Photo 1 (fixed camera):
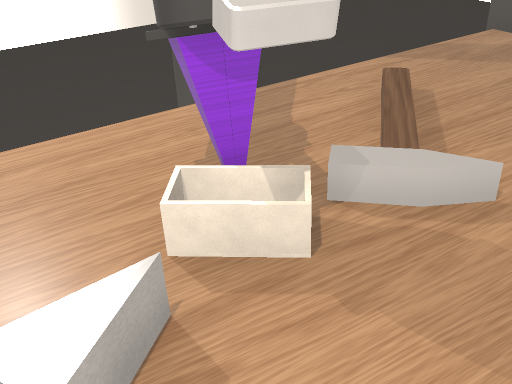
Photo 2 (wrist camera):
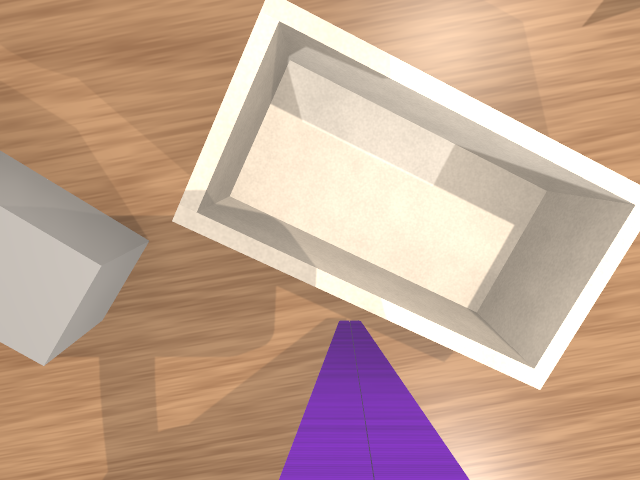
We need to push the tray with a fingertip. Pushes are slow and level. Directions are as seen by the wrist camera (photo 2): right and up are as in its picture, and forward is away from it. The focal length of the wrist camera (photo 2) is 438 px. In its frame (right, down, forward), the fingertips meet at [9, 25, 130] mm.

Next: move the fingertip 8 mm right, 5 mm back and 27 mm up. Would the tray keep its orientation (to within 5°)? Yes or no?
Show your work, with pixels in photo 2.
The push goes from [349, 324] to [380, 235].
In photo 2, it goes mostly up.
The center of mass is at [396, 197]. Projected to the push's height, it's at [392, 195].
The push's line passes through the center of mass.
Pushing up, through the center of mass, slides it with almost no turn.
Answer: Yes

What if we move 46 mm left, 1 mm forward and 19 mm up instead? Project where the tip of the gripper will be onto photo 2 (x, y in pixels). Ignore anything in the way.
[194, 260]

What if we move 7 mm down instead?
[349, 347]
